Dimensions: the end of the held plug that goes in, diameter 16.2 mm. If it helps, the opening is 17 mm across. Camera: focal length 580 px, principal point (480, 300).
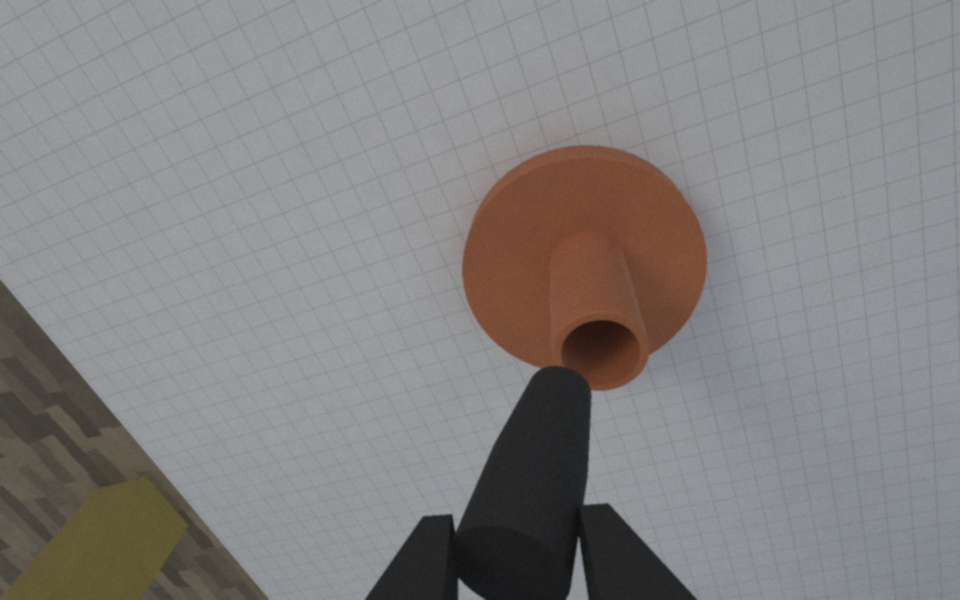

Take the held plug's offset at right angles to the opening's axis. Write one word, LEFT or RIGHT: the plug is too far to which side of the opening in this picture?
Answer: LEFT
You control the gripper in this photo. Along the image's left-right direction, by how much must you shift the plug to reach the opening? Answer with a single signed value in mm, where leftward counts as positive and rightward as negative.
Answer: -8.8 mm
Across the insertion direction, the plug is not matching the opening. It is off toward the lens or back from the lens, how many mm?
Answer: Toward the lens, 2.8 mm.
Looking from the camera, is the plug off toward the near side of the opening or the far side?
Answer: Near side
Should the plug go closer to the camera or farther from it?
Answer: Farther
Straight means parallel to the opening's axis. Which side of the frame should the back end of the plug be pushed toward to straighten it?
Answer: Right
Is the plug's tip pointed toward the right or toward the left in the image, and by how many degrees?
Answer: Toward the right, 12°
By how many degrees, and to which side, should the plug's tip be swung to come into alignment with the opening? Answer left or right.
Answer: 12 degrees, left
